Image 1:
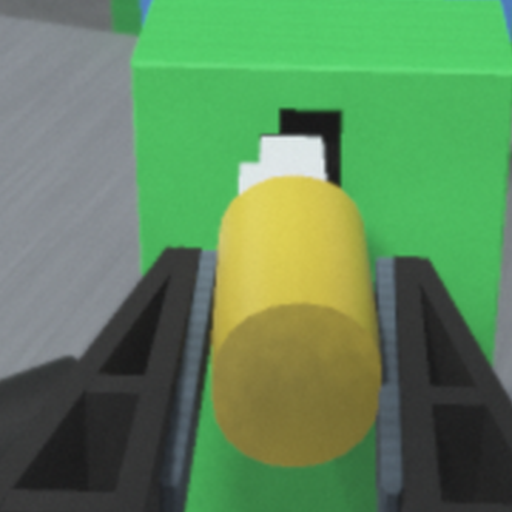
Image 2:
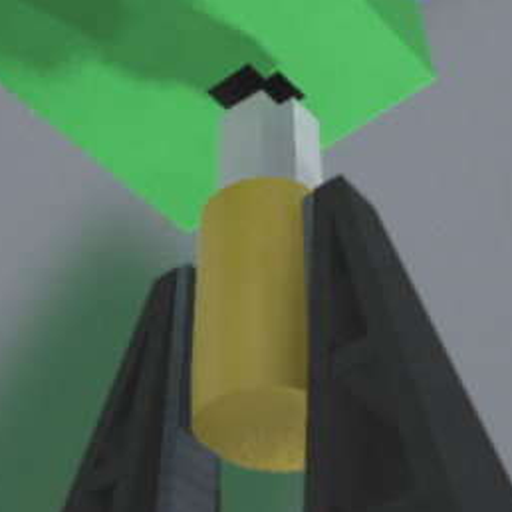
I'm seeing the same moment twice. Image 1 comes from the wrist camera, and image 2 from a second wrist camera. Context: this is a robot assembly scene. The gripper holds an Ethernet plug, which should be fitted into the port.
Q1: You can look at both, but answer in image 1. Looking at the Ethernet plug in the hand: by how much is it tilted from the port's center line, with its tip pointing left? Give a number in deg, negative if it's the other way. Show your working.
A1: Tip at (289, 184)
30 mm back along its center line: (294, 324)
If it were straight, that would be at (275, 347)
The difference has a component of 17.8 px right
At about 10.95 px/mm, that's 17.8 / 10.95 = 1.6 mm
Its tail end leans asin(1.6 / 30) = 3° that way, so its tip points left
Answer: 3
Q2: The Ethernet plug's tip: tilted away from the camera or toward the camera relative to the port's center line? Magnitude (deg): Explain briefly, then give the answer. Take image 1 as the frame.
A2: Tip at (289, 184)
30 mm back along its center line: (294, 324)
If it were straight, that would be at (275, 347)
The difference has a component of 22.4 px toward the camera
At about 8.99 px/mm, that's 22.4 / 8.99 = 2.5 mm
Its tail end leans asin(2.5 / 30) = 5° that way, so its tip points away from the camera
Answer: Away, 5°
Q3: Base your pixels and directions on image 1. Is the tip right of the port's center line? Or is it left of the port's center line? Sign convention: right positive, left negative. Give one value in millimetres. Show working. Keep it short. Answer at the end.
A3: Tip at (289, 184), port at (310, 156)
Gap along the axis ≈ 6.2 mm
Pushed straight in, it lands at (291, 157)
Its miss has a component of 18.2 px left
Scale that way ≈ 8.72 px/mm
Offset = 18.2 / 8.72 = 2.1 mm
Answer: -2.1
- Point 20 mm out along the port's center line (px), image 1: (304, 250)
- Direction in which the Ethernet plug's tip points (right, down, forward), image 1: [-0.09, -0.36, 0.93]
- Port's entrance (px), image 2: (257, 106)
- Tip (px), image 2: (269, 127)
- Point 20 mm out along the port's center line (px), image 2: (257, 215)
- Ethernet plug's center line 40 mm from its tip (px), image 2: (275, 430)
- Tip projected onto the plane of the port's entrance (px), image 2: (269, 97)
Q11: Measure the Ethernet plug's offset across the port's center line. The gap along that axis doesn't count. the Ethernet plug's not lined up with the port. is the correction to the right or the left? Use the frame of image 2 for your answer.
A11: to the left
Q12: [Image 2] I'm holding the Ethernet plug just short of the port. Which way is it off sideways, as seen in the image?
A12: Right.
